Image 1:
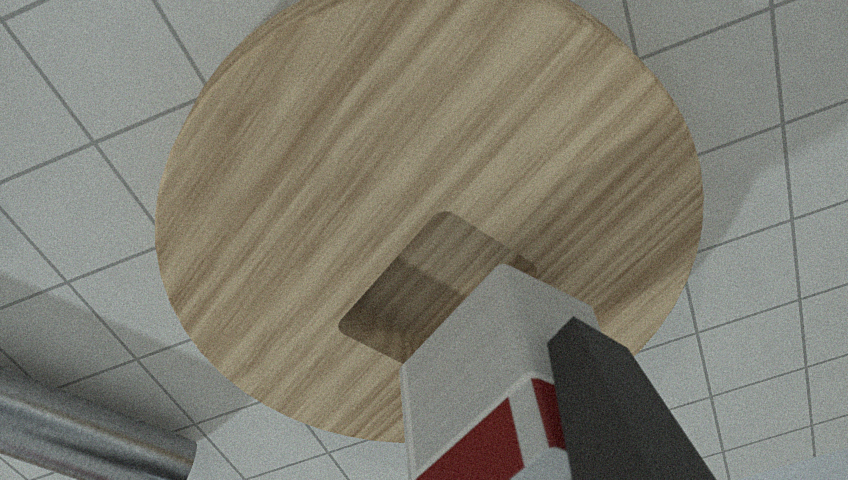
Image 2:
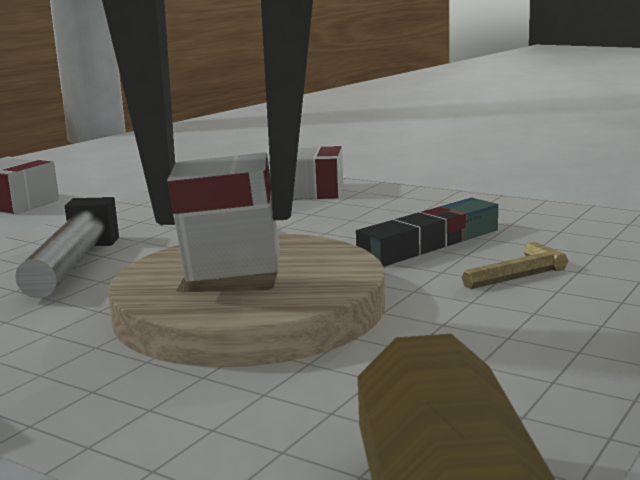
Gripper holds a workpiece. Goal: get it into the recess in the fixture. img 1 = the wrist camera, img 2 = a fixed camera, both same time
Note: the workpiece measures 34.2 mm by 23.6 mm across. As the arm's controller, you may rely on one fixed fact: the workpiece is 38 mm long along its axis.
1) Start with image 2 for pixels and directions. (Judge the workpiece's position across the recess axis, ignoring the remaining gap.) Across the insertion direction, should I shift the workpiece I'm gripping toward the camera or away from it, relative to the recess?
I should shift it away from the camera.

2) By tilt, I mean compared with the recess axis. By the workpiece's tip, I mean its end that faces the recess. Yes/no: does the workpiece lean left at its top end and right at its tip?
yes

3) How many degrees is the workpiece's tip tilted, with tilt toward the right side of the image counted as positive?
4°

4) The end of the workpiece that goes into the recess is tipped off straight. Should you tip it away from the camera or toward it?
toward

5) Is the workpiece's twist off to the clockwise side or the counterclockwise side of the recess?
counterclockwise

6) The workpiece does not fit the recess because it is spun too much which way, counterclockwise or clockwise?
counterclockwise

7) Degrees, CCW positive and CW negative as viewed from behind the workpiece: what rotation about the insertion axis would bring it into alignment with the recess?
-3°

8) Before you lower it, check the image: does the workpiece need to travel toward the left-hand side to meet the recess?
Yes
